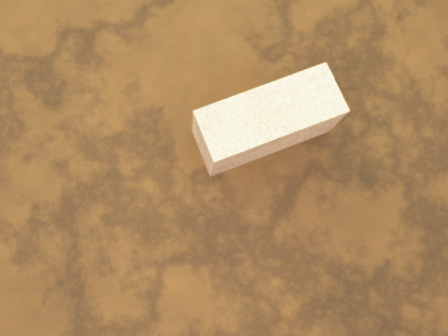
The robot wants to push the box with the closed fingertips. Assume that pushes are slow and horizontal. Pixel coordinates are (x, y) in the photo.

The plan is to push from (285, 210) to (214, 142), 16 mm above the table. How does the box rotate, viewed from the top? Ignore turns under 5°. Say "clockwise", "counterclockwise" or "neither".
clockwise
